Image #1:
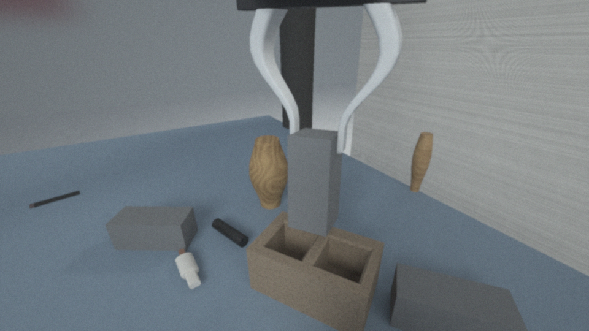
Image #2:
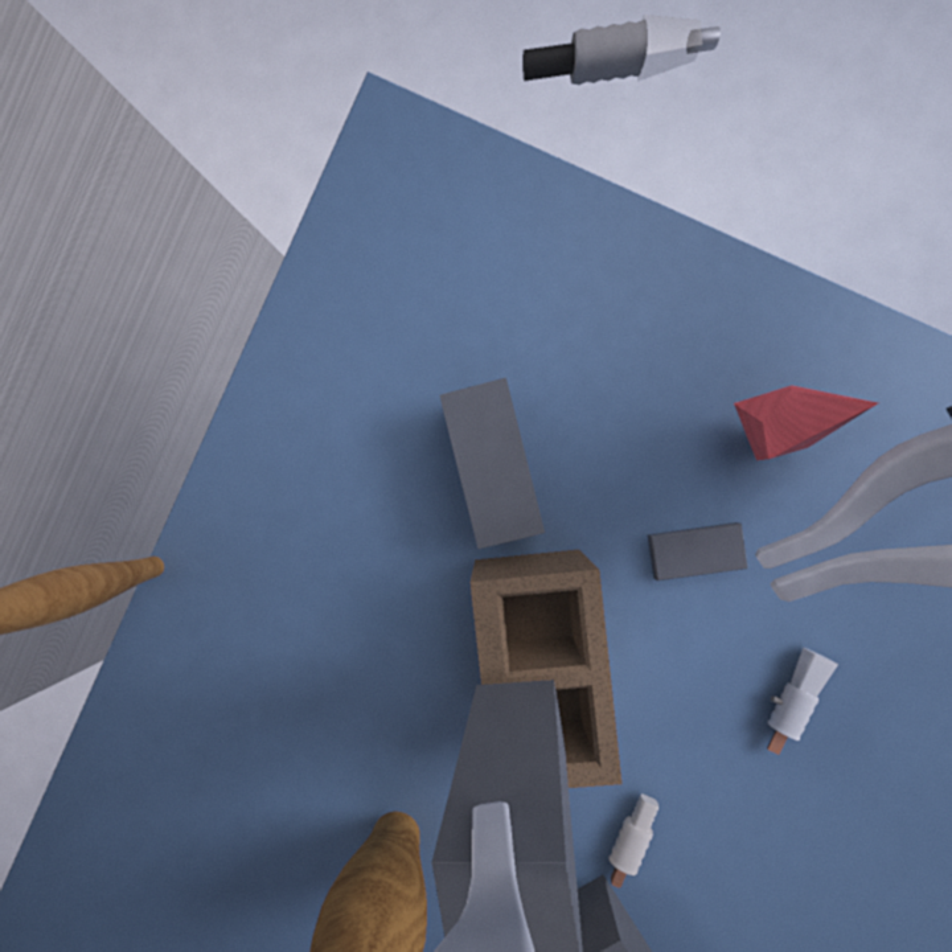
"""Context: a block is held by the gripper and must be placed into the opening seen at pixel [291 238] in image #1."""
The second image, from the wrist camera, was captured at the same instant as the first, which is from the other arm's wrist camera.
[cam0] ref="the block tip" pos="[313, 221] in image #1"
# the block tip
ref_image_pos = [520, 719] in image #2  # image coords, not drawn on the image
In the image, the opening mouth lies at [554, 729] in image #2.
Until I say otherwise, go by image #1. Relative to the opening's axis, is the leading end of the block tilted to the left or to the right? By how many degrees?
0 degrees

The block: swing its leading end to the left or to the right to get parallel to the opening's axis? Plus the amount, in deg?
0 degrees
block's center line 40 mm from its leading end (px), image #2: [514, 816]

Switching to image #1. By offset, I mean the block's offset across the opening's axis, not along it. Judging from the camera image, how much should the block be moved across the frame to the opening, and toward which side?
16 mm toward the left

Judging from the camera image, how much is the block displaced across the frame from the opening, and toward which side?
16 mm toward the right
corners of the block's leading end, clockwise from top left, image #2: [476, 684], [553, 679], [565, 754], [488, 757]
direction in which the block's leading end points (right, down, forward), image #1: [0.00, 0.95, 0.32]
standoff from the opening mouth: 11 mm
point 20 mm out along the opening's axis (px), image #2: [562, 766]

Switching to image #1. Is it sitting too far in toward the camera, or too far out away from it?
Too far out away from it

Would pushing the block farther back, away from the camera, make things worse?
Yes
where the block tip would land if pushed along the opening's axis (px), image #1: [313, 233]
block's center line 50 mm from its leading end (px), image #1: [315, 156]
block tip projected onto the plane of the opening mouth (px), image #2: [518, 703]

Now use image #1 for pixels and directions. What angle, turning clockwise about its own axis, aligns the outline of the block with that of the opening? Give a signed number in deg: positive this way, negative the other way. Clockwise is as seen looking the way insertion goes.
3

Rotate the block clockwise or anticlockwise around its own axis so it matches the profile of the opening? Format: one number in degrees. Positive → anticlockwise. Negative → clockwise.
-3

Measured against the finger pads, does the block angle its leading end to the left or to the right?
right

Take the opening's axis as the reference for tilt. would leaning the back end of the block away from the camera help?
no

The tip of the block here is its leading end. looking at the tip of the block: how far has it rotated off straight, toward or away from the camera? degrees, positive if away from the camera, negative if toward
-7°

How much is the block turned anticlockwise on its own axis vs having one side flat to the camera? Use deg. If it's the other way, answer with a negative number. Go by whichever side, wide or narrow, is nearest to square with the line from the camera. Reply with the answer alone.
-20
